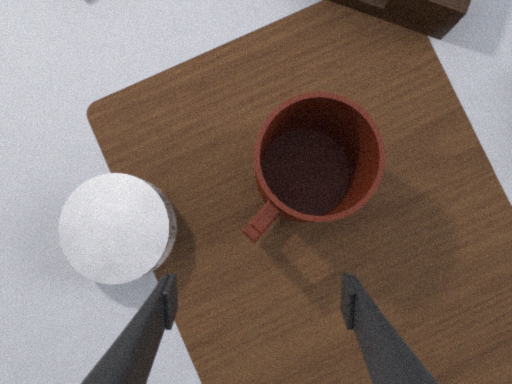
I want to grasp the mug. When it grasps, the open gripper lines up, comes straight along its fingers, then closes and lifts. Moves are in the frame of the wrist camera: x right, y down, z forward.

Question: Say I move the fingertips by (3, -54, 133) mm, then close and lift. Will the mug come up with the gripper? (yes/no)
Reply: yes

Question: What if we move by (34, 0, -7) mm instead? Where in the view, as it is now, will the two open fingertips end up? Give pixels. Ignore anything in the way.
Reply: (271, 295) and (442, 295)

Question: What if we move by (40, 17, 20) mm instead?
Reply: (282, 321) and (428, 321)
